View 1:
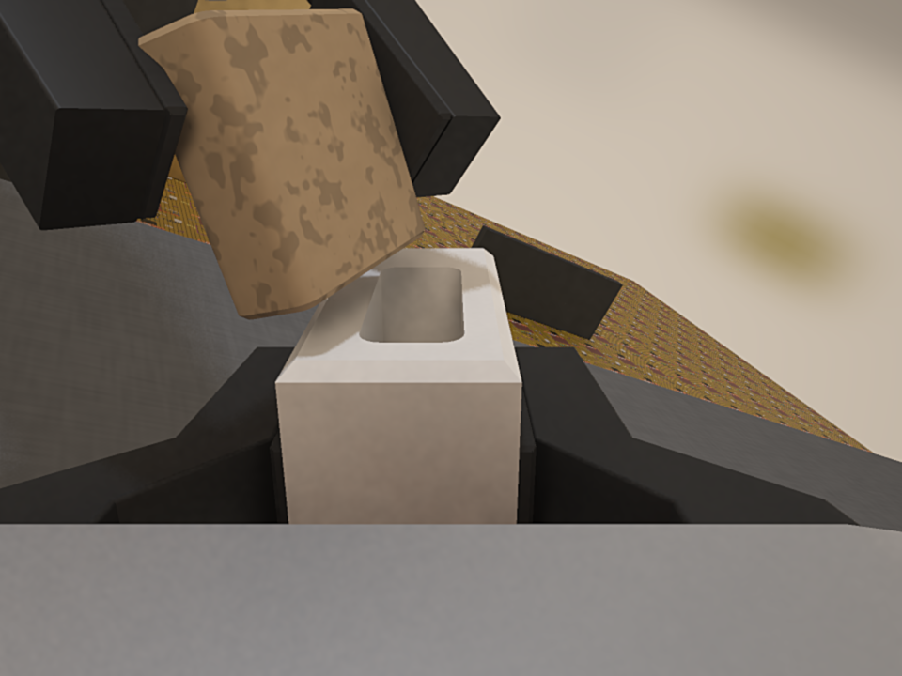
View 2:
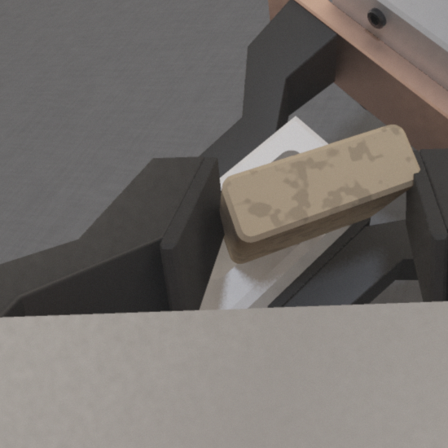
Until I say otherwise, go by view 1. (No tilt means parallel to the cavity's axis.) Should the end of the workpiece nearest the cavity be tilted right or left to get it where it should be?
left

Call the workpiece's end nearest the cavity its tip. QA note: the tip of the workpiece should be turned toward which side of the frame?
Left

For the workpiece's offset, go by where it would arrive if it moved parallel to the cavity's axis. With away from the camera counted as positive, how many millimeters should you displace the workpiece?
3.2 mm

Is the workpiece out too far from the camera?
No

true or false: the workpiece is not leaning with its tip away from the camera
true

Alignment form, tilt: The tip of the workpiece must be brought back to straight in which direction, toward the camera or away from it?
The tip must be brought back 3.9° away from the camera.

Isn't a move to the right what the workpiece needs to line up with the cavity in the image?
Yes

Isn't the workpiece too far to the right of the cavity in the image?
No
